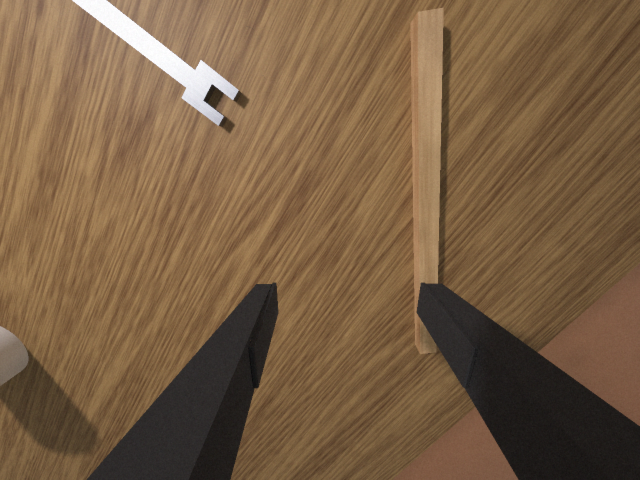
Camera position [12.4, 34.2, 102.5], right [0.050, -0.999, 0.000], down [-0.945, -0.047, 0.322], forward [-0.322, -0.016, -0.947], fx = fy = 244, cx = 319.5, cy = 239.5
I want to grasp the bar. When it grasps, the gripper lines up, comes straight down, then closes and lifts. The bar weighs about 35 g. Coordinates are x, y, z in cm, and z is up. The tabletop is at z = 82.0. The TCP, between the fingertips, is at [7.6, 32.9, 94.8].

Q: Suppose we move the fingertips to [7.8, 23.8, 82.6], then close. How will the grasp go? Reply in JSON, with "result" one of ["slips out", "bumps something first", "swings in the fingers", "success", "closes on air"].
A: {"result": "success"}

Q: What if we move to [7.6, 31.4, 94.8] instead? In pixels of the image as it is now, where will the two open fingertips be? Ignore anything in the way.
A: [318, 299] and [458, 299]

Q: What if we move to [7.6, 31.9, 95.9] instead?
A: [301, 316] and [459, 316]

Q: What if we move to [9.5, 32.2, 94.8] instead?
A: [297, 249] and [448, 249]

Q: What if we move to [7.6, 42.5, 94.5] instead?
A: [19, 281] and [157, 281]

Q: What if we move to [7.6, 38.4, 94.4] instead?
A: [133, 285] and [269, 285]

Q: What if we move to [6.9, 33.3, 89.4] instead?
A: [285, 256] and [372, 256]

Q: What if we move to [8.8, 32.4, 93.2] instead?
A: [295, 253] and [419, 252]

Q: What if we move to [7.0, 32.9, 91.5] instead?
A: [288, 273] and [390, 273]
